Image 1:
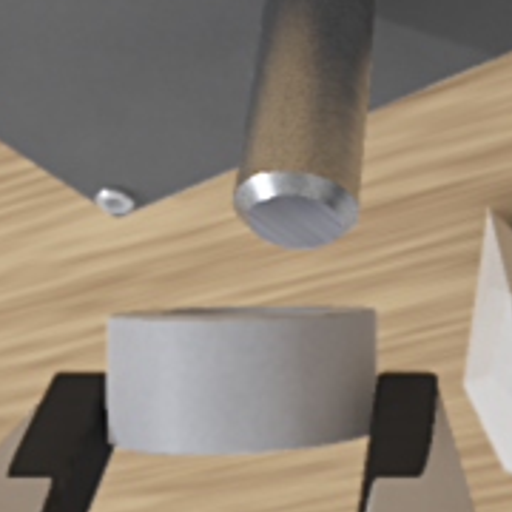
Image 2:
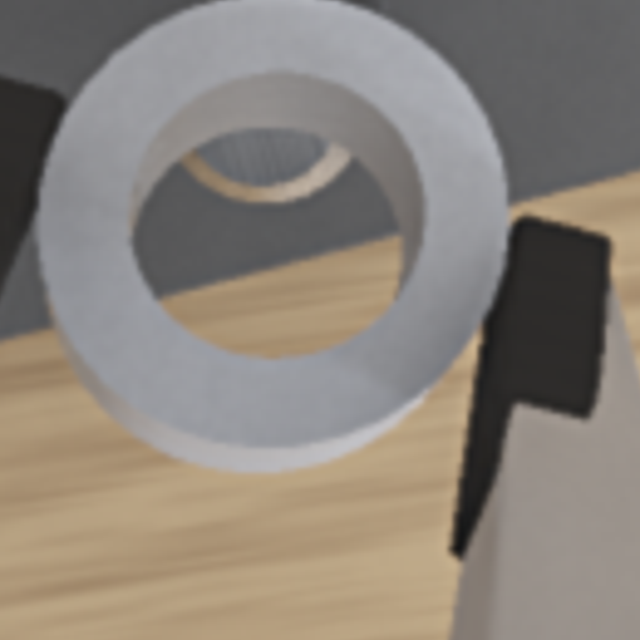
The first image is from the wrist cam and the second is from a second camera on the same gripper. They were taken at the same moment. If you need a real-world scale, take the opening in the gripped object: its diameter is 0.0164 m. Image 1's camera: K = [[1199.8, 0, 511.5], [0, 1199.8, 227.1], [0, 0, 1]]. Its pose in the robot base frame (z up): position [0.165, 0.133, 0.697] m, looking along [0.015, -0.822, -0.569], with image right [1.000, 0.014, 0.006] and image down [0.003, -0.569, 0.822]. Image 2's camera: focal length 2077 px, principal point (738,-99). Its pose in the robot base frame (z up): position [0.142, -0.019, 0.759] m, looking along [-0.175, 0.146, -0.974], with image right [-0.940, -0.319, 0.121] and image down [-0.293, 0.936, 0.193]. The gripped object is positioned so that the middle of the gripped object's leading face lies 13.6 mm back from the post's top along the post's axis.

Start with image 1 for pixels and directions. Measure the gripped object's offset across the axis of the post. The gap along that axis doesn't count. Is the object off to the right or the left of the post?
It's off to the left.
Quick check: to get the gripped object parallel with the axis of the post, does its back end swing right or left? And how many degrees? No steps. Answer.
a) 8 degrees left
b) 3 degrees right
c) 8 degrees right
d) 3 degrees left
a
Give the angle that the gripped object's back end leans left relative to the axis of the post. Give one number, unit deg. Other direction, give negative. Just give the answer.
-8
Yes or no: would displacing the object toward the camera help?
No
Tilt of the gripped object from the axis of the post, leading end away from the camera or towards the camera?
Towards
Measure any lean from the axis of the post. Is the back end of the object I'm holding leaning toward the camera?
No.
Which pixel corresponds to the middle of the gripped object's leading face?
(245,310)
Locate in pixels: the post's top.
(294,222)
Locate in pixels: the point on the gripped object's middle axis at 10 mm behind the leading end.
(245,411)
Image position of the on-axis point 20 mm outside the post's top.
(274,387)
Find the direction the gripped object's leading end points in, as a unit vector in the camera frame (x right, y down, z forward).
[-0.01, -1.00, 0.02]
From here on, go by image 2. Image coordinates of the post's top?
(262,114)
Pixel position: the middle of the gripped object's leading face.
(267,255)
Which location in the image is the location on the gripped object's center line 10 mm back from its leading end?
(277,219)
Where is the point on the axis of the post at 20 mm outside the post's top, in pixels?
(227,215)
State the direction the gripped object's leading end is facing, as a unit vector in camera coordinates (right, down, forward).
[-0.26, 0.36, 0.90]
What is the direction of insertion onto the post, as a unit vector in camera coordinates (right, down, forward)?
[-0.12, -0.19, 0.97]
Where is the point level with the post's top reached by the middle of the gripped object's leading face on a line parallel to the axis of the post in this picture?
(287,183)
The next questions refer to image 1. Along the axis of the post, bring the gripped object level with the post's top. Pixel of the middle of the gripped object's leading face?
(260,199)
